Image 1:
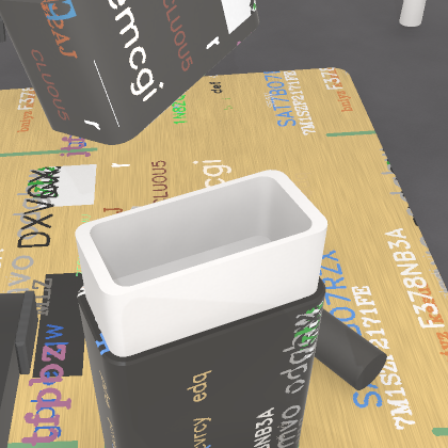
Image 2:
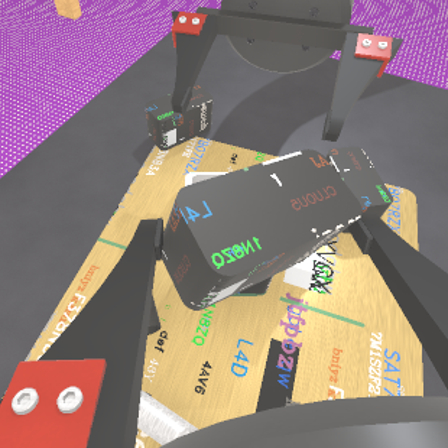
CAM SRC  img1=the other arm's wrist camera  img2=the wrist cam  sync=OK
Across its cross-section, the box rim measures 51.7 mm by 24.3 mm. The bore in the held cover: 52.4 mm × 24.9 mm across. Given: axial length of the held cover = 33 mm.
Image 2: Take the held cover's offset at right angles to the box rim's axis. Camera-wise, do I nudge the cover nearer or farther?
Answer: farther

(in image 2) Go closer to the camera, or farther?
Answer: Farther.

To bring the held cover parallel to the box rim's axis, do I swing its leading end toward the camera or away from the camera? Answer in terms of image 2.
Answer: toward

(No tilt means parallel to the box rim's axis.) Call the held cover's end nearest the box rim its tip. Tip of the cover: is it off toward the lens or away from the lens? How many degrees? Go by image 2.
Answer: Away from the lens, 2°

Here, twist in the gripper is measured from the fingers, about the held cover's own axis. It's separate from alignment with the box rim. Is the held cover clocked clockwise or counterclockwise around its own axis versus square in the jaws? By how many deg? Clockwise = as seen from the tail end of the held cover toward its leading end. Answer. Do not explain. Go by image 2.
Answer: counterclockwise, 26 deg

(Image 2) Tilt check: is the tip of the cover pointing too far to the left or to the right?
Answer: left

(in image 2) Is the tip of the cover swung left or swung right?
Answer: It's swung left.

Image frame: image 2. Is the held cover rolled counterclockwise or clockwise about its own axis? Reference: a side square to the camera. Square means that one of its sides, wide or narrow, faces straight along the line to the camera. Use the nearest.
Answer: clockwise

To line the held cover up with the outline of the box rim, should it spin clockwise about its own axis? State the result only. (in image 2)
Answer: yes

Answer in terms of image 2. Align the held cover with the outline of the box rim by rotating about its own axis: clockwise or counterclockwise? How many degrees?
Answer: clockwise, 27 deg

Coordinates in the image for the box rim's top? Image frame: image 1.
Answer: [199, 227]

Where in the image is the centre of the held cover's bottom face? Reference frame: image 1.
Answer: [156, 73]

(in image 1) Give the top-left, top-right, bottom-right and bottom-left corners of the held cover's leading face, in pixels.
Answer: [42, 128], [183, 12], [268, 19], [122, 149]

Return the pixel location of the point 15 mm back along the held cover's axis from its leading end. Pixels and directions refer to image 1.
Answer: [138, 15]

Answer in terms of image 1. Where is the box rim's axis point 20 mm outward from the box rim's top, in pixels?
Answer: [199, 150]

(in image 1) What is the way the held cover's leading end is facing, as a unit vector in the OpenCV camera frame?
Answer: [0.31, 0.70, 0.65]

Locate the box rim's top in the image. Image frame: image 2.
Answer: [240, 191]

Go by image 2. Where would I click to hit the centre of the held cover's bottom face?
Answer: [237, 249]

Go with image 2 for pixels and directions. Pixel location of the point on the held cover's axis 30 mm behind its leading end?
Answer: [271, 208]

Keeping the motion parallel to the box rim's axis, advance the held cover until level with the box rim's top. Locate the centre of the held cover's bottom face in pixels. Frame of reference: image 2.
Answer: [233, 269]

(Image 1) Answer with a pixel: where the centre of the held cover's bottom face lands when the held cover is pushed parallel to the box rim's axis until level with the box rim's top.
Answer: [159, 128]

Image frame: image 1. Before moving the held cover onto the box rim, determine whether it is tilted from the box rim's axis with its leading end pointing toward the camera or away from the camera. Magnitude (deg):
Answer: toward, 1 deg
